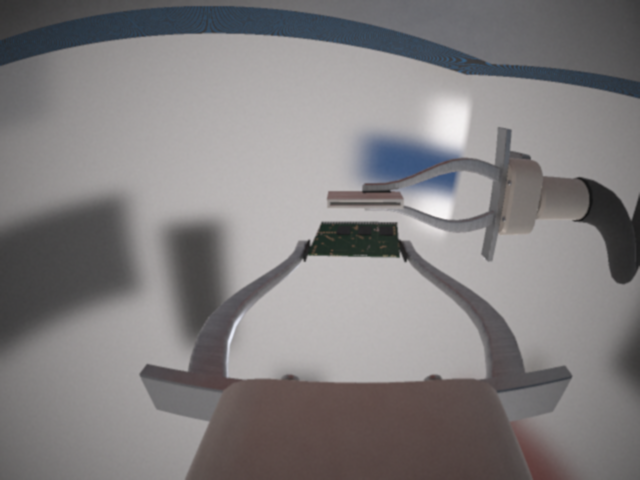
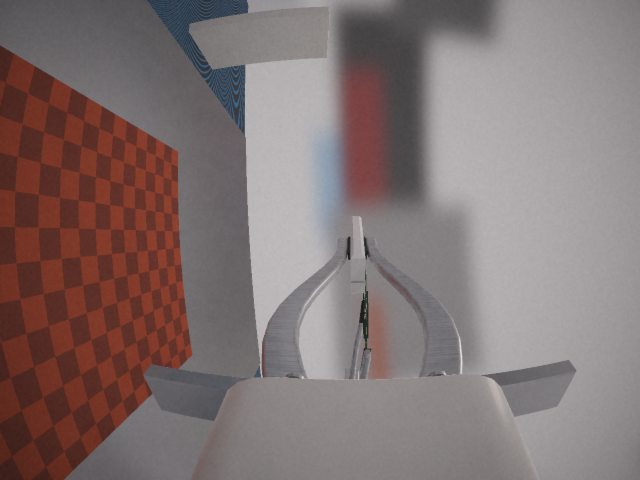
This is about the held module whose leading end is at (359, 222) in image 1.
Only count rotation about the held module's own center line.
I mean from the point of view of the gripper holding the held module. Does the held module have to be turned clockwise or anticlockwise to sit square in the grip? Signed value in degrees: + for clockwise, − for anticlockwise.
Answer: 2.2
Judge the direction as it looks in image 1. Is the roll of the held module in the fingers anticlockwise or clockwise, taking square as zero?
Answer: Anticlockwise
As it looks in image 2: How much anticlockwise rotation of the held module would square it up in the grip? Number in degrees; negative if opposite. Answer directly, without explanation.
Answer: 2.2
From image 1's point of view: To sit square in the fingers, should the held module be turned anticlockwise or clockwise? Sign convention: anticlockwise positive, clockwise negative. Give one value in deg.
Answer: -2.2
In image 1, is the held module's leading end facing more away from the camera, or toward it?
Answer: Away
